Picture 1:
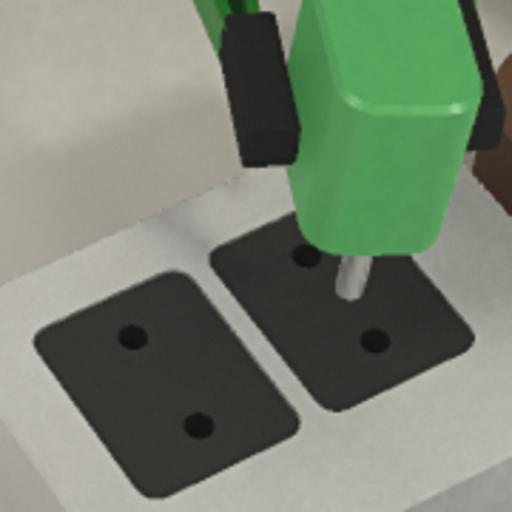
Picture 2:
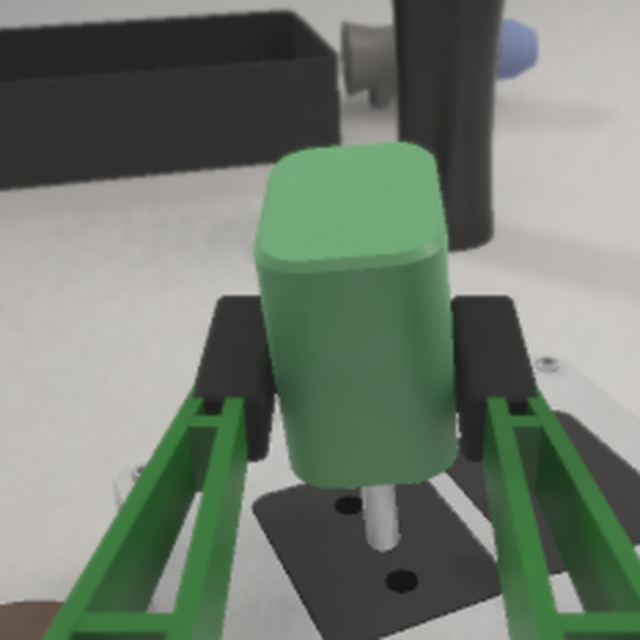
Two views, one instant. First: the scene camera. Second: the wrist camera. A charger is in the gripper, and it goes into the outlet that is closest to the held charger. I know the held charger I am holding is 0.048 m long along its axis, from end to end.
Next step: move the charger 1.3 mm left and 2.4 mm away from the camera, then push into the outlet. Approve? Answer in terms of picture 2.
Not yet. Tilt the charger's top 4 degrees right and 4 degrees away from the camera, pivoting on its leading end. Turn it 25 degrees counterclockwise, as seen from its top. Then make that move, and push it straight in.
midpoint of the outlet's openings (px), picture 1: (340, 298)
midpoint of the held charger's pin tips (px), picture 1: (337, 244)
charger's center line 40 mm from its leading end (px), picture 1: (385, 63)
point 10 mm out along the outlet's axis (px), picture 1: (347, 259)
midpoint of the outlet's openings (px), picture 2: (374, 541)
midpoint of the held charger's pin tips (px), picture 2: (382, 494)
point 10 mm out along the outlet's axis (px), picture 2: (373, 489)
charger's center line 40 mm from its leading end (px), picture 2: (355, 251)
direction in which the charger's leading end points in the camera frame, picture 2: [0.09, 0.84, 0.53]
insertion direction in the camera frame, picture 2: [0.02, 0.88, 0.48]
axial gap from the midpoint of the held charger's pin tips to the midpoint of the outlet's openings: 11.0 mm
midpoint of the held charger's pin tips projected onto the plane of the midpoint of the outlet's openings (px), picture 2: (383, 551)
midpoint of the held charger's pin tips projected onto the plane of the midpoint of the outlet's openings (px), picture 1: (329, 286)
